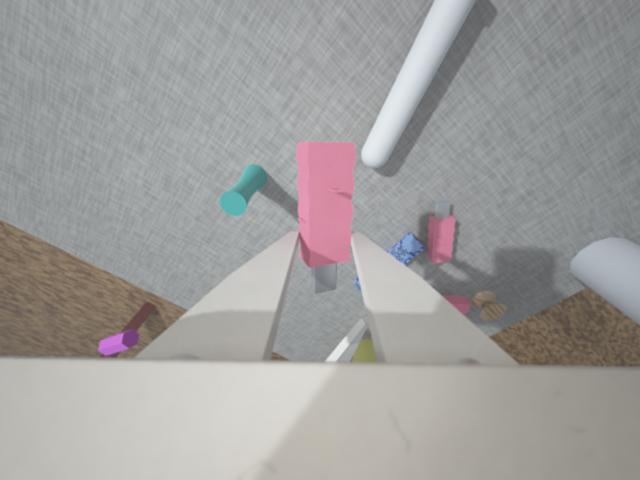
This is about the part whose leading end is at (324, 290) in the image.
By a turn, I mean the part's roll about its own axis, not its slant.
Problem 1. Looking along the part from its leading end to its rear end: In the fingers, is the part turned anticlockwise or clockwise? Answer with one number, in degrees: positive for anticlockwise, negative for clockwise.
-23.1
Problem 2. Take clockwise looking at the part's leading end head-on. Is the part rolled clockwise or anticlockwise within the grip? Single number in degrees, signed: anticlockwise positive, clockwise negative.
-23.1
